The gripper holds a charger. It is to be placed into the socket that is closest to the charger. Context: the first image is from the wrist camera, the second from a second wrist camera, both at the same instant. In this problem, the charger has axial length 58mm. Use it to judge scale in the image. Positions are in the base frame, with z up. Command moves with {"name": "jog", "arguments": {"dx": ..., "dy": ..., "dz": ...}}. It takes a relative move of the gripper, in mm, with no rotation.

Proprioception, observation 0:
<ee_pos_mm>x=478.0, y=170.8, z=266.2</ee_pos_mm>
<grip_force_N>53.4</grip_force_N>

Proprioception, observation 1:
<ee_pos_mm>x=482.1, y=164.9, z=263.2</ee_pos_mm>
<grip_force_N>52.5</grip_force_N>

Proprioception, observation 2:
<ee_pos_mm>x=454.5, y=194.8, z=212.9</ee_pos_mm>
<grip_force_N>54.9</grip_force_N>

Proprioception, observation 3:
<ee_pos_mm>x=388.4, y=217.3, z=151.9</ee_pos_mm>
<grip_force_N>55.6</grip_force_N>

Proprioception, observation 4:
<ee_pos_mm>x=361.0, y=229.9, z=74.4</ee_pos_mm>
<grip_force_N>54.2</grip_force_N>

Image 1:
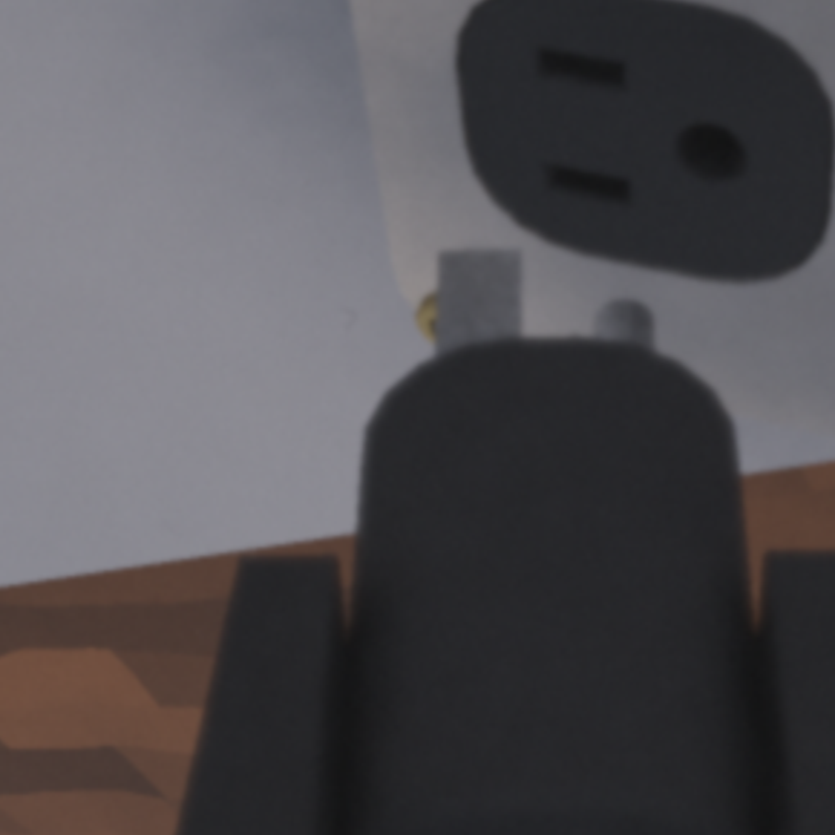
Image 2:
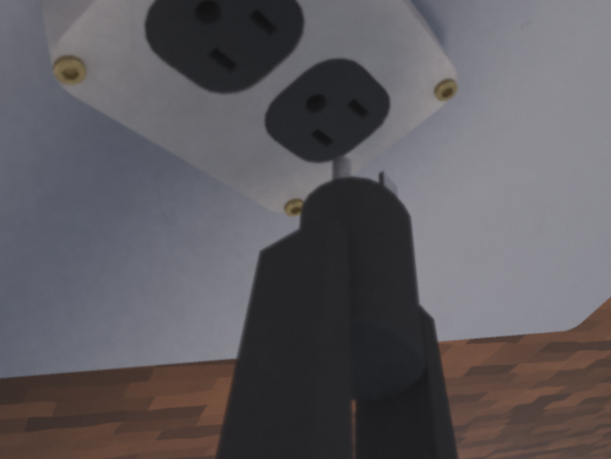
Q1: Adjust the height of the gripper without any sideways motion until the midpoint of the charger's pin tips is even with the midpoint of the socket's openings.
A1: {"name": "jog", "arguments": {"dx": 0.0, "dy": 0.0, "dz": -22.1}}
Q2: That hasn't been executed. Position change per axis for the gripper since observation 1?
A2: x=-121.1, y=65.0, z=-188.8
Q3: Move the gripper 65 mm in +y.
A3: {"name": "jog", "arguments": {"dx": 0.0, "dy": 65.0, "dz": 0.0}}
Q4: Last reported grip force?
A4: 54.2 N
